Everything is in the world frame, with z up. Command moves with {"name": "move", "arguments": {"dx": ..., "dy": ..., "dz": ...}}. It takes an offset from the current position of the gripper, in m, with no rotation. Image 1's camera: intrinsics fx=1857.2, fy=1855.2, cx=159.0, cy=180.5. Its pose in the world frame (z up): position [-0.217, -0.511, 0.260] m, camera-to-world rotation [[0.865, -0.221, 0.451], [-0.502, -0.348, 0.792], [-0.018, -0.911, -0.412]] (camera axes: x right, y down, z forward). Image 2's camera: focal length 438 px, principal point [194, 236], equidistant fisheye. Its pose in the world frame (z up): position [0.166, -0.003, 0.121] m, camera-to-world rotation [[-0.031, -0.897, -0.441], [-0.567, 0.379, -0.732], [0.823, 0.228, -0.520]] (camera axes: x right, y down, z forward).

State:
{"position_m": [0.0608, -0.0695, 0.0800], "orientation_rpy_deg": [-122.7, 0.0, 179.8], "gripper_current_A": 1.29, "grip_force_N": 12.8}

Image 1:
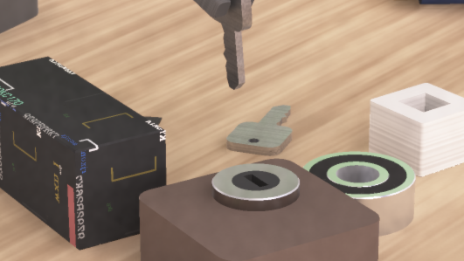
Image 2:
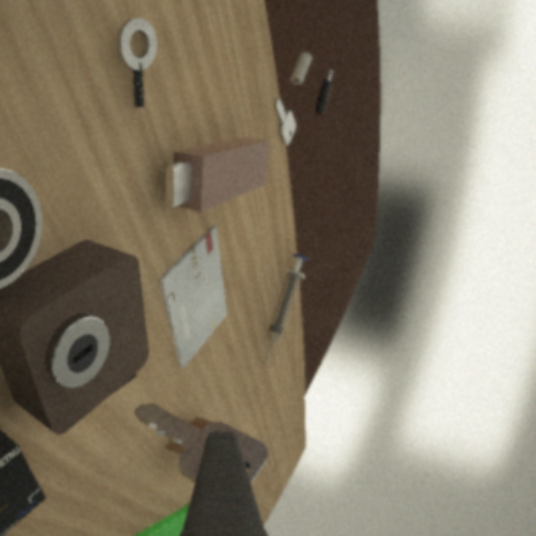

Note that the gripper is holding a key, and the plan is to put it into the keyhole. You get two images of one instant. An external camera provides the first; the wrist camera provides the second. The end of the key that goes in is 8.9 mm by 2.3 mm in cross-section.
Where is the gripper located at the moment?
[0.0608, -0.0695, 0.0800]
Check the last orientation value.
[-122.7, 0.0, 179.8]
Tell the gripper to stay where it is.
{"name": "move", "arguments": {"dx": 0.0000, "dy": 0.0000, "dz": 0.0000}}
